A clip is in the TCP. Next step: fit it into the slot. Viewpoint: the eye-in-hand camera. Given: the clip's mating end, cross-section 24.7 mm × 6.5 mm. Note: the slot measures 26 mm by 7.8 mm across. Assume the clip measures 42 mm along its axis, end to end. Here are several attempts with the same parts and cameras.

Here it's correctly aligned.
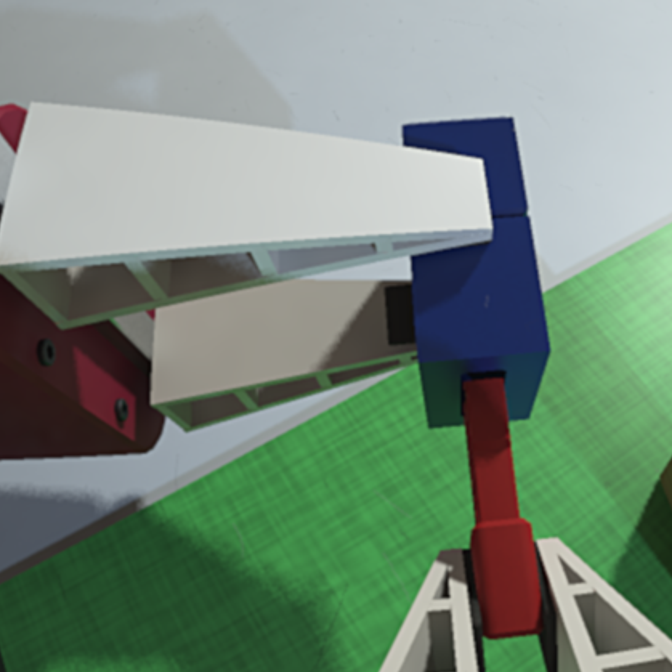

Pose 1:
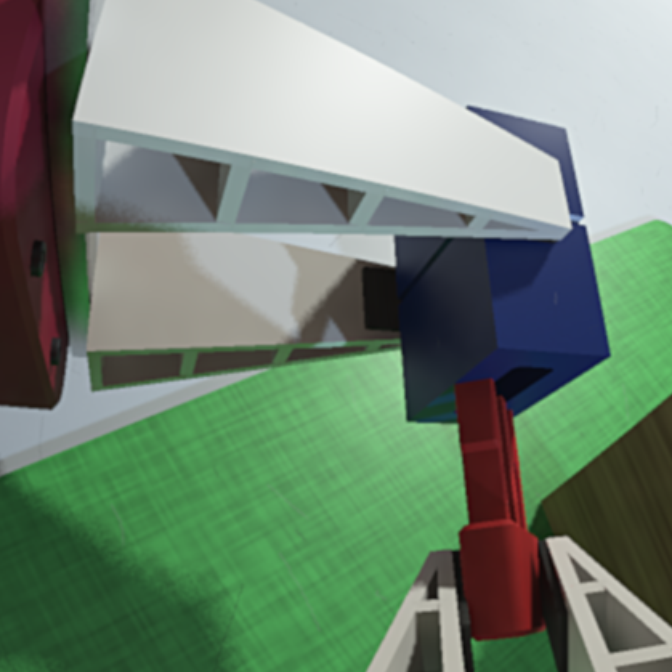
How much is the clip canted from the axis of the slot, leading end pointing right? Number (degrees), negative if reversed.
0

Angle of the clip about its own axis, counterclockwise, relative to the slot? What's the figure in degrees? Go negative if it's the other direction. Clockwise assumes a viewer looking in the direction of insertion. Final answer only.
37

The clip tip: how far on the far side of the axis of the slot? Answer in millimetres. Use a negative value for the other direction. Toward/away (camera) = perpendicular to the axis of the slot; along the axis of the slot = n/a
2.4

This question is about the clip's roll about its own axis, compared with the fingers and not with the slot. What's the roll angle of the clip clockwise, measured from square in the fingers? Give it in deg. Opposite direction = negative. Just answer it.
-13

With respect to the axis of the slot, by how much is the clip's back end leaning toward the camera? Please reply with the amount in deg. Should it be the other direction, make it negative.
0
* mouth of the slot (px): (500, 392)
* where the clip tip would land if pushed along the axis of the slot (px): (485, 398)
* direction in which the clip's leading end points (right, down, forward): [-0.11, -0.90, 0.41]

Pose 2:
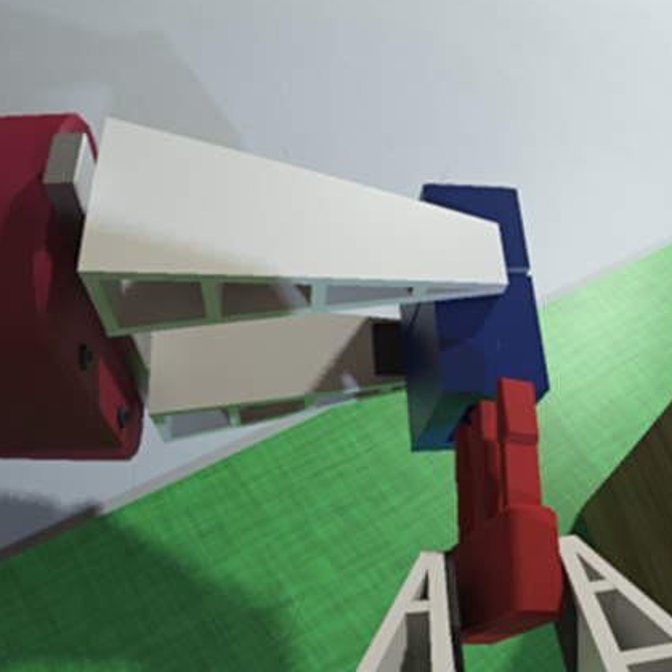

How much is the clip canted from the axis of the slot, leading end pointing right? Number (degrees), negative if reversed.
4

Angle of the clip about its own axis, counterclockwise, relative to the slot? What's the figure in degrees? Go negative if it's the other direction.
-10

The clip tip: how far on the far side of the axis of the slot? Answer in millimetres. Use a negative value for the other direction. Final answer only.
-17.0

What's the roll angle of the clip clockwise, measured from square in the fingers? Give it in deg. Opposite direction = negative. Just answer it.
22

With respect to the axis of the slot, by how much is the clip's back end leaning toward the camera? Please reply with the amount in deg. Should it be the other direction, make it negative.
8
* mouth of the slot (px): (474, 424)
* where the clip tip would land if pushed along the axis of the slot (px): (490, 395)
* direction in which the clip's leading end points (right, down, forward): [-0.04, -0.82, 0.57]

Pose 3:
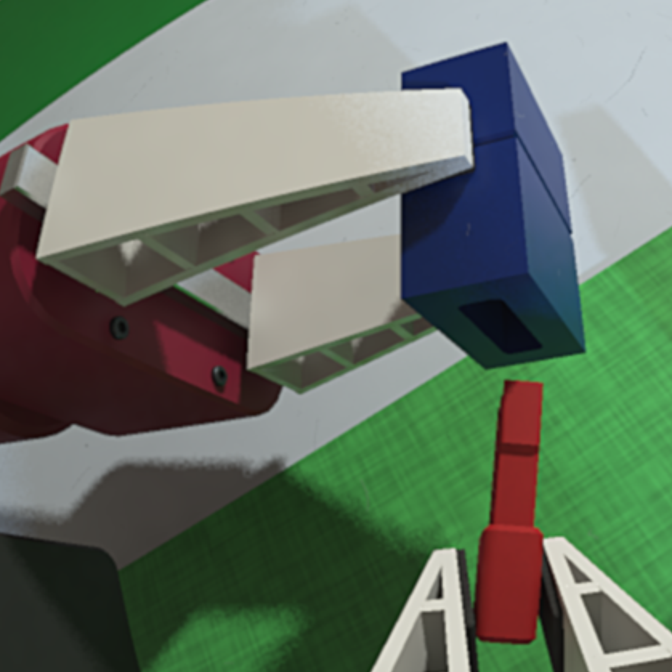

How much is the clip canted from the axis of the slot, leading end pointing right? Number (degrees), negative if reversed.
8

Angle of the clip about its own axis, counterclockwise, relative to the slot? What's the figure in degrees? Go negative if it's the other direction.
-22

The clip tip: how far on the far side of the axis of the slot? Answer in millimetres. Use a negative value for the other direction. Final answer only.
6.7

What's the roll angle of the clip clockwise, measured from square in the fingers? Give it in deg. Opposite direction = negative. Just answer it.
0

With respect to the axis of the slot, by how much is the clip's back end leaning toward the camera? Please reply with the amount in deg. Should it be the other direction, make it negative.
-2
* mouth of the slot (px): (503, 329)
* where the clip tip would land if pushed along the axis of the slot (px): (514, 341)
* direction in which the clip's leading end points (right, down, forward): [0.08, -0.93, 0.36]

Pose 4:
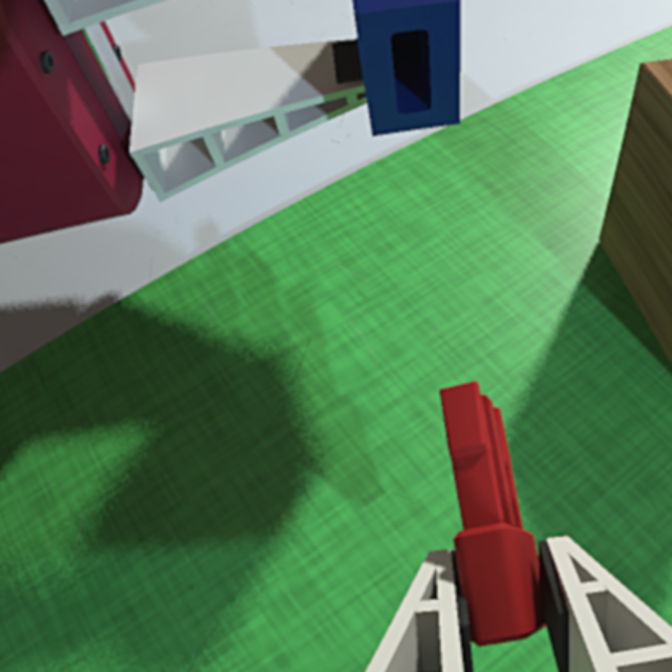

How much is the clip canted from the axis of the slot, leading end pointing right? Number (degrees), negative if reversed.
1

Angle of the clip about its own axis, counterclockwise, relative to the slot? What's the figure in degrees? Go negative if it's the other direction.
14

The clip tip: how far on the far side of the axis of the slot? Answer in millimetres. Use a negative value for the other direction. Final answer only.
8.5

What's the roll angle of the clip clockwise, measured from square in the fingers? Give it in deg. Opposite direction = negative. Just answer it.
-14

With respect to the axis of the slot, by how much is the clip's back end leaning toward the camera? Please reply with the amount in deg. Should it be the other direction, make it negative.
-2
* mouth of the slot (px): (412, 74)
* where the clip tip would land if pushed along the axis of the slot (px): (414, 99)
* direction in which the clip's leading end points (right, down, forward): [-0.18, -0.91, 0.38]

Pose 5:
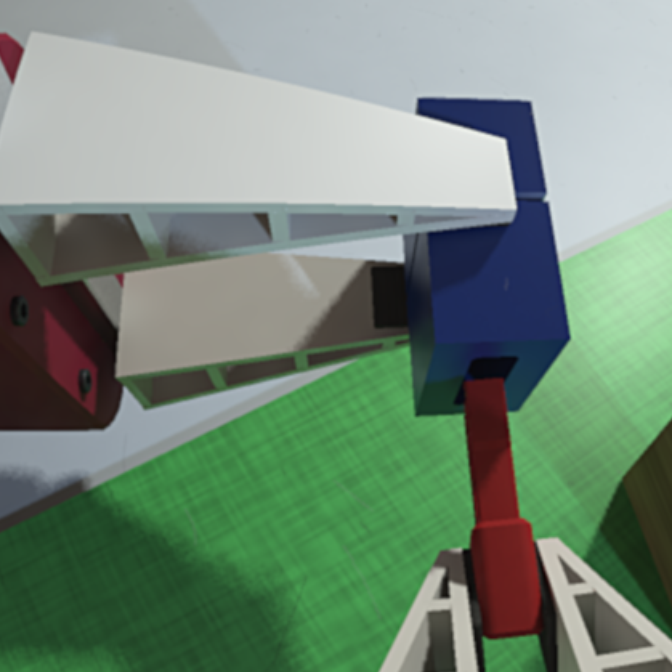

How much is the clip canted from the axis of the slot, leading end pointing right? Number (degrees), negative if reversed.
0

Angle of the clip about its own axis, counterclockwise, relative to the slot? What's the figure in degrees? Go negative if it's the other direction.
8

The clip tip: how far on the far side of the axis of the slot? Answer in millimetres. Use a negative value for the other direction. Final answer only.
5.0

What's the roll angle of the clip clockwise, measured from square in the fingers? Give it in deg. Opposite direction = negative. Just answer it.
0

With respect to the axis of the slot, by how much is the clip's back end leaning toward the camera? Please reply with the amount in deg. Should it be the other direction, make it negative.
1
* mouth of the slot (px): (483, 382)
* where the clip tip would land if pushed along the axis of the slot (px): (481, 391)
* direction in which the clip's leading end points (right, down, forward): [-0.11, -0.90, 0.41]

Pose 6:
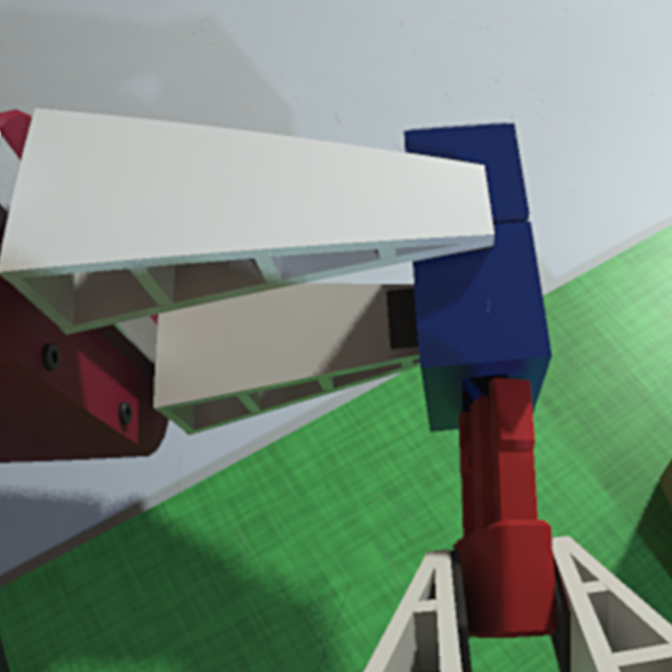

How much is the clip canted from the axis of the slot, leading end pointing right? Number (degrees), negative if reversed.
4

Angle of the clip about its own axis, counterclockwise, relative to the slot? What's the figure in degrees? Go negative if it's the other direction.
-15

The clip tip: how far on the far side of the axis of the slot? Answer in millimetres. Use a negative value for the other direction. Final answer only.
-1.2

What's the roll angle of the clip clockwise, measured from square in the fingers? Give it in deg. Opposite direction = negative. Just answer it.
15

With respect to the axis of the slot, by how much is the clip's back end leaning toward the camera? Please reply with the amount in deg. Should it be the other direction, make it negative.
0
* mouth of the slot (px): (483, 399)
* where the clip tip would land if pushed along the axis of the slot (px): (491, 396)
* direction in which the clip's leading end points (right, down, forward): [-0.04, -0.91, 0.42]

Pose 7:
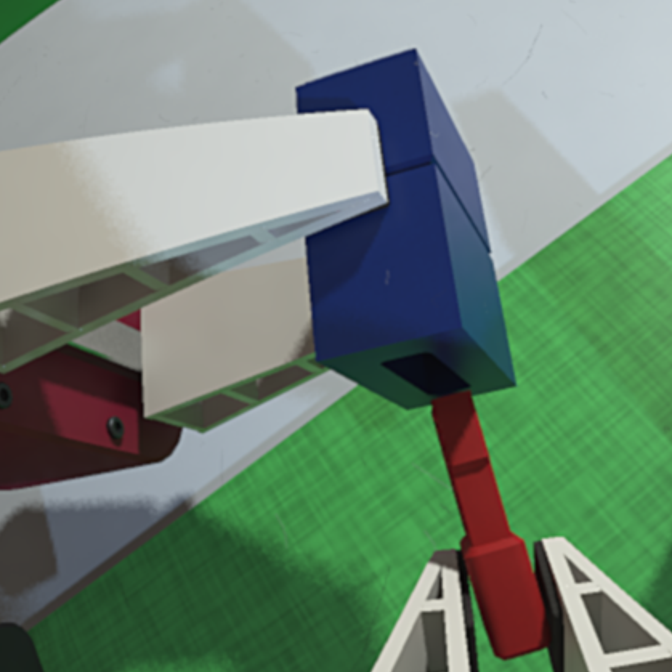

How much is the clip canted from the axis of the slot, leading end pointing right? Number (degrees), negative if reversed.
-6

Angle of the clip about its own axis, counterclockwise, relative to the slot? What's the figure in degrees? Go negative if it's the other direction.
-15

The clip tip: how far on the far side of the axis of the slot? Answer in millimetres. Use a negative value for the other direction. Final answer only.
11.3

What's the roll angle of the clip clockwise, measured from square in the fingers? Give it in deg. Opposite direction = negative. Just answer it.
1

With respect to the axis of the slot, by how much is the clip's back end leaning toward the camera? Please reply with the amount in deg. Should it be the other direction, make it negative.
-8
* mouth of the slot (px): (429, 376)
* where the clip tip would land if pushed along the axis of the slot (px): (447, 391)
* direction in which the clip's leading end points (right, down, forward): [-0.27, -0.94, 0.20]
